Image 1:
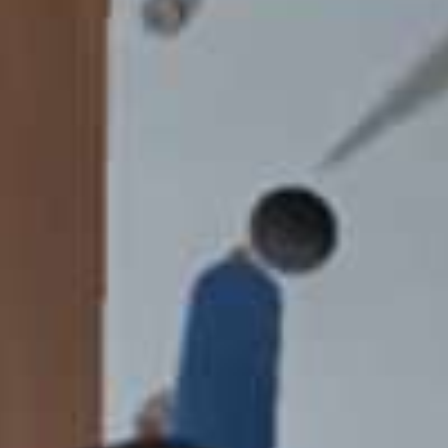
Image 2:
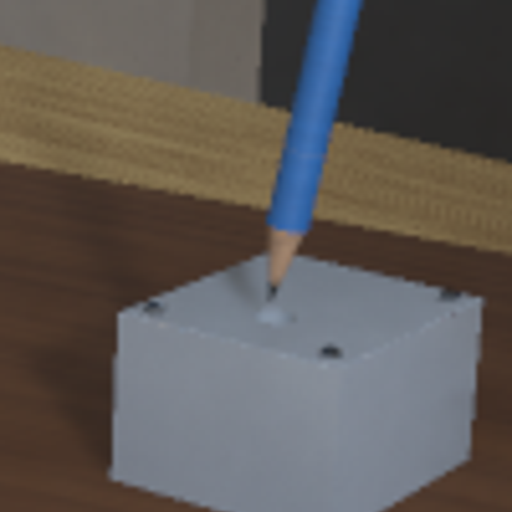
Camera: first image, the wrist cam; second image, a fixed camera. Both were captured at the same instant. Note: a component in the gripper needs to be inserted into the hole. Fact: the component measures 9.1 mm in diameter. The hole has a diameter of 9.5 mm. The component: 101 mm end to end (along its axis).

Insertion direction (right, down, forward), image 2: [-0.06, 0.95, 0.29]
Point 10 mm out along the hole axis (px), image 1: [277, 252]
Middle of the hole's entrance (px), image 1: [293, 230]
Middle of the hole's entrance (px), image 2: [275, 317]
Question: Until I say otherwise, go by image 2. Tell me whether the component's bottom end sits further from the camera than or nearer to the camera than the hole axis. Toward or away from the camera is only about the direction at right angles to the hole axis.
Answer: Nearer
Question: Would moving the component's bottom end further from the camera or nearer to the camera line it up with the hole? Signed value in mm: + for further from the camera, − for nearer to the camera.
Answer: 4.4
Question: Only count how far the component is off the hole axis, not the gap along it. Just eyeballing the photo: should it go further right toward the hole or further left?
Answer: It should go further right.
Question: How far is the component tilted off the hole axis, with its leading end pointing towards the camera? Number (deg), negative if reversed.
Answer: 4
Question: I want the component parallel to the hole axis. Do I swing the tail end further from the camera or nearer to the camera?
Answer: Nearer
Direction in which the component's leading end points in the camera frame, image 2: [-0.22, 0.95, 0.22]
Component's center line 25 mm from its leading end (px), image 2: [296, 186]
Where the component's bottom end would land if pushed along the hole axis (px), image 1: [249, 238]
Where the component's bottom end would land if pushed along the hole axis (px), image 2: [268, 323]
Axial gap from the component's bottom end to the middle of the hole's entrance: 4.9 mm
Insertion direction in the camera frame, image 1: [0.14, -0.25, 0.96]
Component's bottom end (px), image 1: [241, 248]
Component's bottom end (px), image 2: [270, 300]
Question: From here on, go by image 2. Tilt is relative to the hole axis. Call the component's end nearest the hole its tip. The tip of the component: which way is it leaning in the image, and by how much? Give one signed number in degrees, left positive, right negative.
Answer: 9°
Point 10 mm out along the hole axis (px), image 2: [278, 272]
